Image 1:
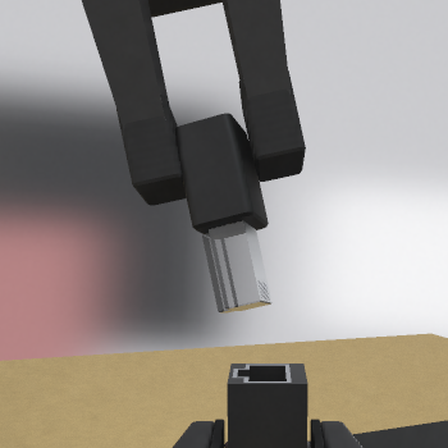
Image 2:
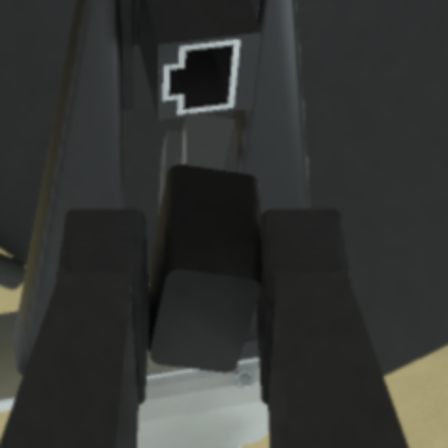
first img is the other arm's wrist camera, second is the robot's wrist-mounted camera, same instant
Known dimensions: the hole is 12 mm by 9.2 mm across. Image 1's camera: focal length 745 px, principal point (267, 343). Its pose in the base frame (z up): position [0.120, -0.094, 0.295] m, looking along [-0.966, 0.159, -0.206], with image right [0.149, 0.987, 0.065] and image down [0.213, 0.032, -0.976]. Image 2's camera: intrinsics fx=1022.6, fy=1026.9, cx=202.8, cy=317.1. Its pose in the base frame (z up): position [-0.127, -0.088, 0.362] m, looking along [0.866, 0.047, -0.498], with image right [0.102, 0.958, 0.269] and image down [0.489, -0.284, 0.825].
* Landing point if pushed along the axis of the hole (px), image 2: (185, 81)
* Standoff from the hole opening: 12.8 mm
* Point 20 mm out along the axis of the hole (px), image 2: (238, 185)
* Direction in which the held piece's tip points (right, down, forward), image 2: [0.00, -0.71, 0.71]
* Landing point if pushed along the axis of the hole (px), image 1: (250, 373)
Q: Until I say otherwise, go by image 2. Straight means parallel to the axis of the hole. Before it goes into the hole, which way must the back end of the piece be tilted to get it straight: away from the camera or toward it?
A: The back end must be tilted 16° away from the camera.
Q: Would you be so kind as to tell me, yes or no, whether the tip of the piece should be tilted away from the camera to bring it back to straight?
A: No
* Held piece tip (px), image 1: (249, 306)
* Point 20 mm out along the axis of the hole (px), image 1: (267, 268)
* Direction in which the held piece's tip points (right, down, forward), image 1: [0.21, 0.98, -0.03]
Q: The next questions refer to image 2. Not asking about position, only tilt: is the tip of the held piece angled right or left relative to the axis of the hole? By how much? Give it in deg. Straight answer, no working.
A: 9 deg right
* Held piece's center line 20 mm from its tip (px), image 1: (227, 202)
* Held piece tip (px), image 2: (203, 149)
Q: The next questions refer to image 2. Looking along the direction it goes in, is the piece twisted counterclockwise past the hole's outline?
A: No.
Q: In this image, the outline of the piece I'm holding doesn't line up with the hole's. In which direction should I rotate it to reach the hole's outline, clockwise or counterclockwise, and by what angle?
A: Counterclockwise, 9°.
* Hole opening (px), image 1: (267, 373)
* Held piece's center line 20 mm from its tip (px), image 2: (203, 245)
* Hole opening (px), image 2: (207, 78)
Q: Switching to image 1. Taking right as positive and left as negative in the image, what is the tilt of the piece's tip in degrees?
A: 12°
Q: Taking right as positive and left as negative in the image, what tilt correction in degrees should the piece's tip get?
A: -12°
